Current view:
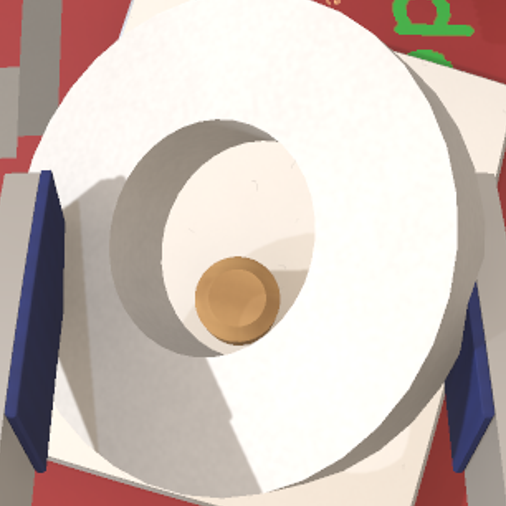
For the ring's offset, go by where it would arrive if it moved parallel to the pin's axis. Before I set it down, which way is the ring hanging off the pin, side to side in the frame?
Right

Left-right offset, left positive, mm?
-2.0 mm

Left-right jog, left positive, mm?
2.0 mm

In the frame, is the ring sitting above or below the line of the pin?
Above

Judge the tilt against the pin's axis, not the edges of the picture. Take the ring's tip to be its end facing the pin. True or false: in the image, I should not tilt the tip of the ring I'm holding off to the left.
False

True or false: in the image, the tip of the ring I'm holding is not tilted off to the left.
True
